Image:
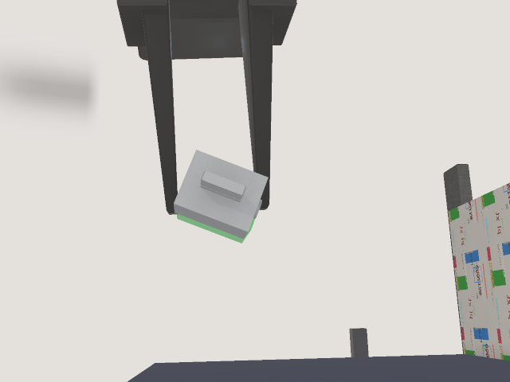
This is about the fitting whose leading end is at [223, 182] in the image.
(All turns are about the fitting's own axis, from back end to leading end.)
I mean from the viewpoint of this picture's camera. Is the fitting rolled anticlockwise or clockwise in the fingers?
clockwise
